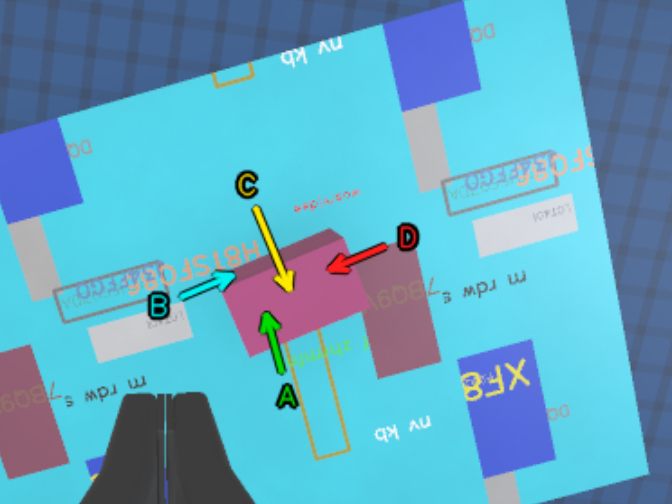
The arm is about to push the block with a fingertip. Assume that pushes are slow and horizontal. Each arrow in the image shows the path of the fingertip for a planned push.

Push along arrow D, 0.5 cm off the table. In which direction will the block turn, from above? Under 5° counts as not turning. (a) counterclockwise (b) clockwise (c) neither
c

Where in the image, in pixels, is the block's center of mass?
(290, 291)

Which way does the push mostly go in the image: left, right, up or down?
left

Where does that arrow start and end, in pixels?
From (384, 246) to (331, 269)
